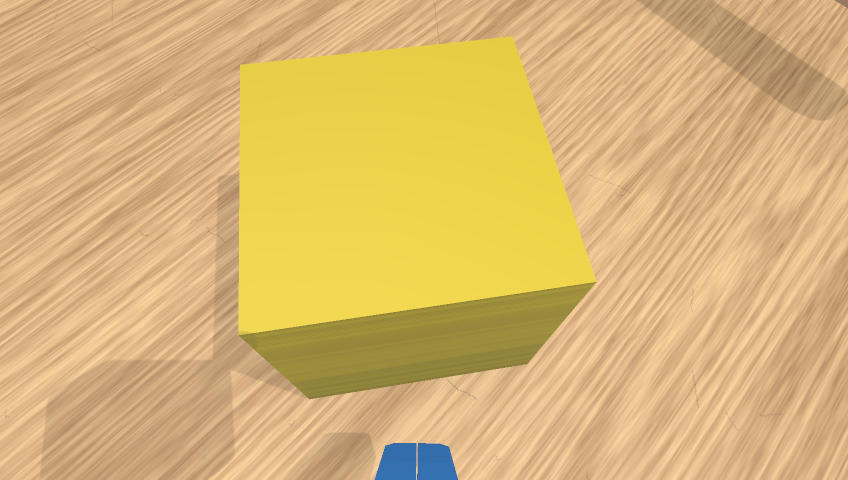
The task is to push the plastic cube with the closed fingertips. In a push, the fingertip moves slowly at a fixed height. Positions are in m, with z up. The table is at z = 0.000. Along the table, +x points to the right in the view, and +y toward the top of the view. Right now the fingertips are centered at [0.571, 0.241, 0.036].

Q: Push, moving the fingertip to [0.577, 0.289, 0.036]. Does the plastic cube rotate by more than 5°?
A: Yes.

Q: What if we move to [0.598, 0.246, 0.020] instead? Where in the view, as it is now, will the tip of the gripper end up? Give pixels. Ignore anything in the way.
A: [546, 433]

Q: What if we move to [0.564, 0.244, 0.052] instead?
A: [372, 421]

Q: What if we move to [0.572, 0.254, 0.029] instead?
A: [423, 383]
